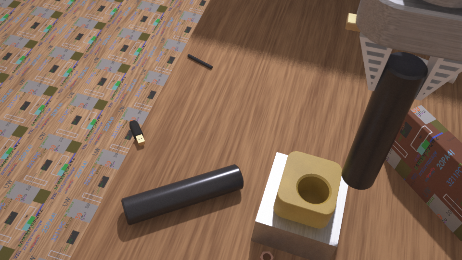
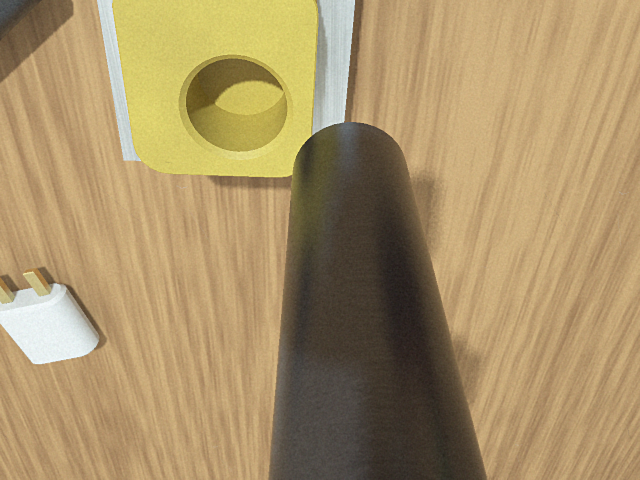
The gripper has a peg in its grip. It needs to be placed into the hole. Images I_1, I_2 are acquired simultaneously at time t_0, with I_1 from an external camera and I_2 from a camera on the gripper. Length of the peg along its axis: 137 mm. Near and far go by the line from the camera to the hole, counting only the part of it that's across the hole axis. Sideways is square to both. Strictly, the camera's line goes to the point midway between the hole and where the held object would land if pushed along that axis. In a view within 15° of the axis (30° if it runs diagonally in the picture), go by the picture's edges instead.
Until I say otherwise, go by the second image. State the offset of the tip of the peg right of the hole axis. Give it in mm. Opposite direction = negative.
33.4
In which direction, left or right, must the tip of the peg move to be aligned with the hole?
Left
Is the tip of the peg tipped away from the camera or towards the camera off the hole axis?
Away
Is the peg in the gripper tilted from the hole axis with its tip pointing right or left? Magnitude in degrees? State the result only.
2° right
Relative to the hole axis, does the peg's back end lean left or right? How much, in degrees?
2° left
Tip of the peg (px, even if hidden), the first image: (357, 177)
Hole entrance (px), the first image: (313, 188)
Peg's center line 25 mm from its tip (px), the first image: (364, 160)
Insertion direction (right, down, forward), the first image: [-0.07, 0.62, 0.78]
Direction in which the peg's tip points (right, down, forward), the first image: [-0.05, 0.67, 0.74]
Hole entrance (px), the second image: (236, 110)
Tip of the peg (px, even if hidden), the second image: (349, 172)
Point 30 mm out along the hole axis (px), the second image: (227, 158)
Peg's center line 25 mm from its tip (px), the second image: (353, 222)
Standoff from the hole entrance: 37.4 mm
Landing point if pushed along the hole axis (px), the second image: (341, 110)
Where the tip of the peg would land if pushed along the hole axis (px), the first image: (346, 197)
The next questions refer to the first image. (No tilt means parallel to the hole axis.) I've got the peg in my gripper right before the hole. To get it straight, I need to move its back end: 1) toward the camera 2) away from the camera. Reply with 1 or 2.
1
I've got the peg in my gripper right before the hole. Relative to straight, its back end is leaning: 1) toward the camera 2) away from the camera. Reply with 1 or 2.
2
